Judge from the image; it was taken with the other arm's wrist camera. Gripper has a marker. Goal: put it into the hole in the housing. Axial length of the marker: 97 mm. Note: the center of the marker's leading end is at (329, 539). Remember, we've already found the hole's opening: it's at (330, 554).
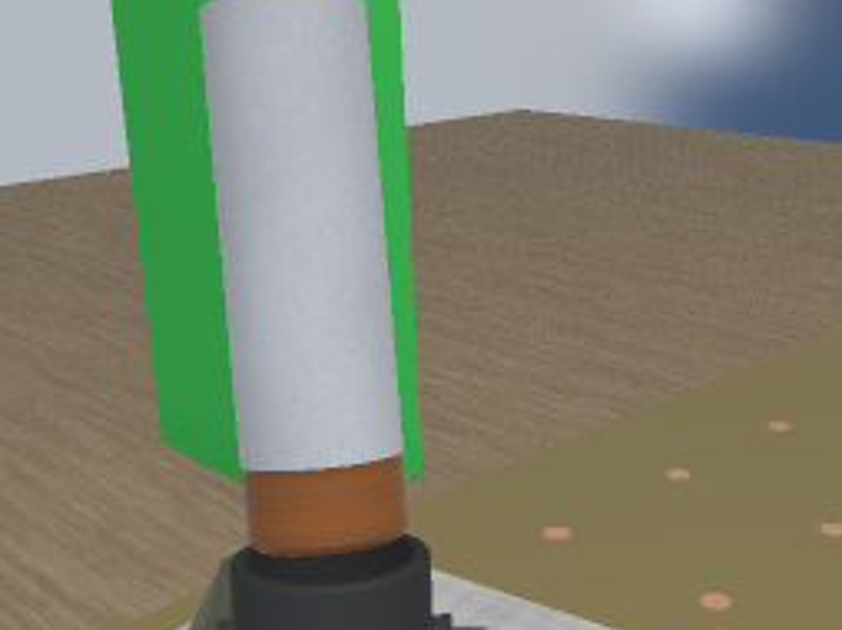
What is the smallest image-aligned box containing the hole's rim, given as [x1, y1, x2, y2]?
[244, 529, 415, 583]
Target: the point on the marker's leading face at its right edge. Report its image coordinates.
(401, 531)
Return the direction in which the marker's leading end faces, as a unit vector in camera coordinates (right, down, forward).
[0.08, 1.00, 0.04]
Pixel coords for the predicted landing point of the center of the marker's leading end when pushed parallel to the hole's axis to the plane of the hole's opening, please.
(330, 554)
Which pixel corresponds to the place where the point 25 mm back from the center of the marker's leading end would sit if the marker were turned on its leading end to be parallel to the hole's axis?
(321, 328)
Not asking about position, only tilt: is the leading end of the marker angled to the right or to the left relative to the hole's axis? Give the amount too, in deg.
3° right
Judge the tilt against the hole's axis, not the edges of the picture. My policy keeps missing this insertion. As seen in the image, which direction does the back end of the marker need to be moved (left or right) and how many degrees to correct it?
Right, 3 degrees
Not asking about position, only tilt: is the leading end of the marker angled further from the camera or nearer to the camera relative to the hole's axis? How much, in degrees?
6° nearer
